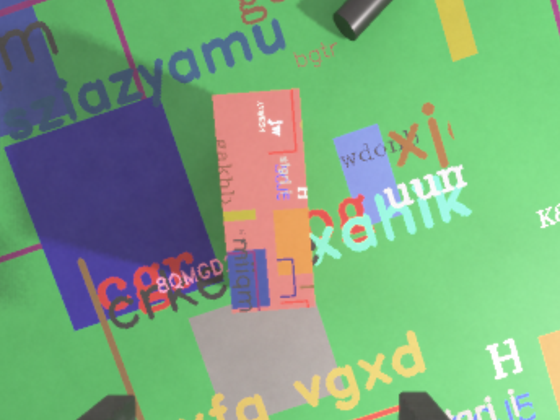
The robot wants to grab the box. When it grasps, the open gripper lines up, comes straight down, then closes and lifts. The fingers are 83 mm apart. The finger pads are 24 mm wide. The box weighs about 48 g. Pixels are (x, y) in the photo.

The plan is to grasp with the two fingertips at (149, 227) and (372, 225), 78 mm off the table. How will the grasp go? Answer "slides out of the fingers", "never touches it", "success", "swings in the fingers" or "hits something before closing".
never touches it
